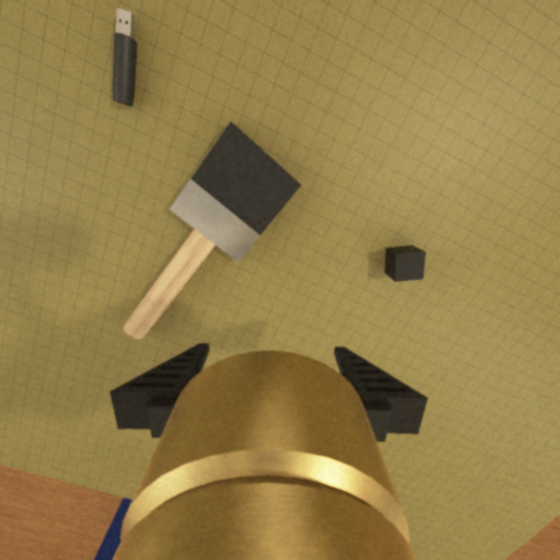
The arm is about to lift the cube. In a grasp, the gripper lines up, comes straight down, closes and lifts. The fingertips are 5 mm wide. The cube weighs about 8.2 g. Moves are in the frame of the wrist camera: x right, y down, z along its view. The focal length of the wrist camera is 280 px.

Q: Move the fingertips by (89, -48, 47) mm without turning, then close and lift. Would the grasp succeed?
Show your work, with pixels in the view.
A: Open fingertips: (342, 269) and (438, 272)
Their height above the table: 10 mm
Way in: clear.
The fingers overlap it by 11 mm from their tips.
Width at the pads: 20 mm
Once gripped, the pads press on it head-on.
Weight: about 8.2 g
Center of mass: (403, 262), 7 mm horizontally from the middle of where it's gripped
The pads can hold that.
Answer: Yes
